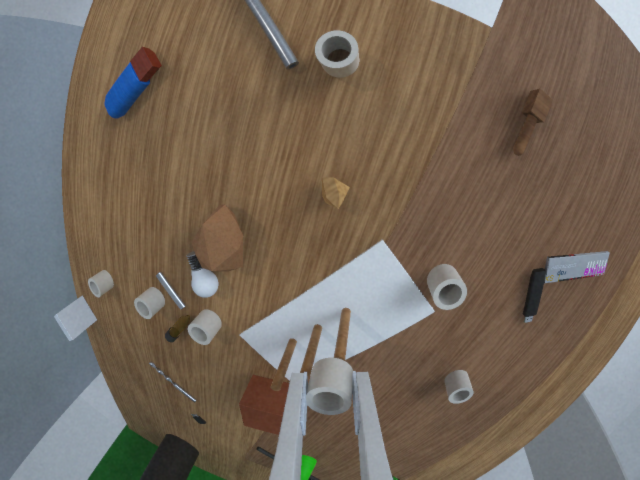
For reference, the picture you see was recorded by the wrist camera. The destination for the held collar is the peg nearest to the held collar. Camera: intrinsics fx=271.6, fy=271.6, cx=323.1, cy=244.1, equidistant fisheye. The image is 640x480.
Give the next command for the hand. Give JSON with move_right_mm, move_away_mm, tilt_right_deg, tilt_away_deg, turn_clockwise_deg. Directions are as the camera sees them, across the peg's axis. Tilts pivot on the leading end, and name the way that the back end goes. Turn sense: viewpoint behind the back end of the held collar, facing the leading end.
{"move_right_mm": 2.4, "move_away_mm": -0.2, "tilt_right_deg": -1, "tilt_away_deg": 3, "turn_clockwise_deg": 0}
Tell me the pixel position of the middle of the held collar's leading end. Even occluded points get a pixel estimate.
(332, 372)
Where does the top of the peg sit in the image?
(338, 360)
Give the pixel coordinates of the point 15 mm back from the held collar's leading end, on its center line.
(329, 392)
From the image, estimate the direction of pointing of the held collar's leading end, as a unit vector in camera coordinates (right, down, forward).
[0.13, -0.31, 0.94]
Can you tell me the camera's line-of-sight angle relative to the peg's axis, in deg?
46
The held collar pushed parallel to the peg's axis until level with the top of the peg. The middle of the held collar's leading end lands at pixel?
(334, 360)
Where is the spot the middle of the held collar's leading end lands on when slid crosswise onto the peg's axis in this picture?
(337, 372)
